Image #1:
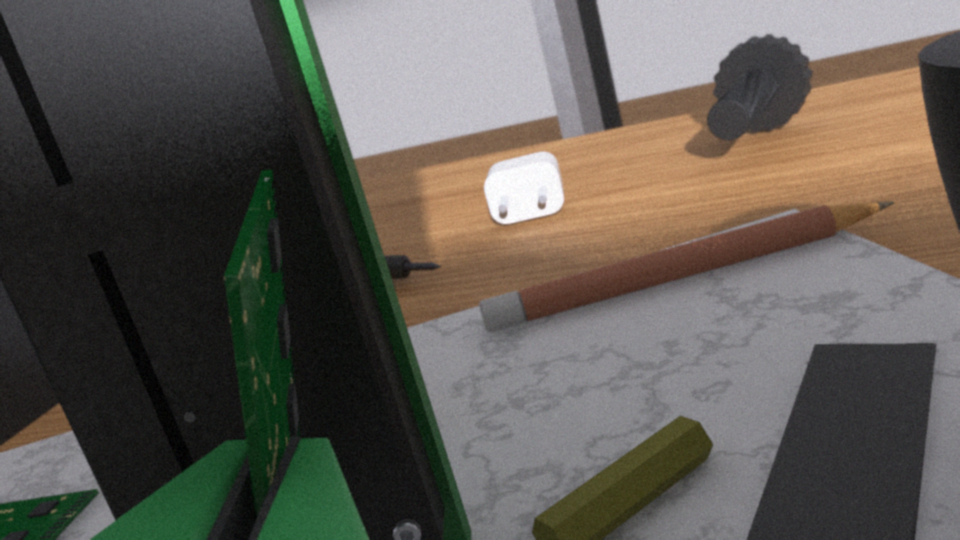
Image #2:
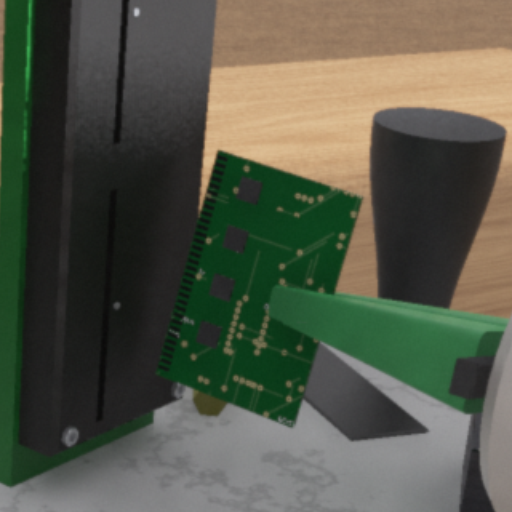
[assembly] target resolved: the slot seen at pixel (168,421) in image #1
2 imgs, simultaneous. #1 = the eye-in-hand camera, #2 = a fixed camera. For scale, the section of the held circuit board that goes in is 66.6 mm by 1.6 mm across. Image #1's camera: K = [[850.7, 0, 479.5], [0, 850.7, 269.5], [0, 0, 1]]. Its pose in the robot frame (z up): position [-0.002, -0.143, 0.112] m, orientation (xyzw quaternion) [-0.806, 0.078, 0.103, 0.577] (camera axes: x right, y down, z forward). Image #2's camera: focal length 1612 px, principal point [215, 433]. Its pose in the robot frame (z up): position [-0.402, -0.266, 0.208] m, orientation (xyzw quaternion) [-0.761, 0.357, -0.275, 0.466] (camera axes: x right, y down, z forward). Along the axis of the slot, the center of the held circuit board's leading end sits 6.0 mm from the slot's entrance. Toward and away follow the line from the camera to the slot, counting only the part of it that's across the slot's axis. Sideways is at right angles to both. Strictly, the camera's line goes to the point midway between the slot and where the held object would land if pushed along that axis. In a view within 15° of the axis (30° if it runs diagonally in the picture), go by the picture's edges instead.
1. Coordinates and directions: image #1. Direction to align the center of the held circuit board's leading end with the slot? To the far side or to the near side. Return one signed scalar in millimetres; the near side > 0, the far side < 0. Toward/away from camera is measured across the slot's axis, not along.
-26.2

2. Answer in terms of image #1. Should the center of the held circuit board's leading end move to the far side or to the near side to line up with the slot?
Far side

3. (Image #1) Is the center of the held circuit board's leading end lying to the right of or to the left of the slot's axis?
Right

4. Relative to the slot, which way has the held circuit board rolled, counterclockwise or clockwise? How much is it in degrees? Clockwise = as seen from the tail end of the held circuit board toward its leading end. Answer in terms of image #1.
Clockwise, 14°

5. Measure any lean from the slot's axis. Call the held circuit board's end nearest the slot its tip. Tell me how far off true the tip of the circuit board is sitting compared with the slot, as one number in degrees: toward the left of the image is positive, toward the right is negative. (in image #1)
8°

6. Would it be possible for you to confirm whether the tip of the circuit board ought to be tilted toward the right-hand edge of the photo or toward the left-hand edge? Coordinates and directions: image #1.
It ought to be tilted toward the right-hand edge.
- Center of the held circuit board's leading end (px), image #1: [287, 358]
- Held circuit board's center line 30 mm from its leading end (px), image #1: [274, 456]
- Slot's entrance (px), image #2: [106, 309]
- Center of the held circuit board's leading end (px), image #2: [186, 263]
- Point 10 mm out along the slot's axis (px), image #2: [134, 319]
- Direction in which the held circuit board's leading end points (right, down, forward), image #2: [-0.86, -0.35, 0.38]
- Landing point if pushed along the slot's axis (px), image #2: [170, 258]
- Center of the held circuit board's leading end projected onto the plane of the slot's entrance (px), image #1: [294, 344]

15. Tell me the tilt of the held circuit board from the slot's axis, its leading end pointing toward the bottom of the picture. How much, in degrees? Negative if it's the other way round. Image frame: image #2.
-1

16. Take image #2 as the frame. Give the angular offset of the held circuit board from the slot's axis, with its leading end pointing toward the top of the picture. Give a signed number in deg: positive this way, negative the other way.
+1
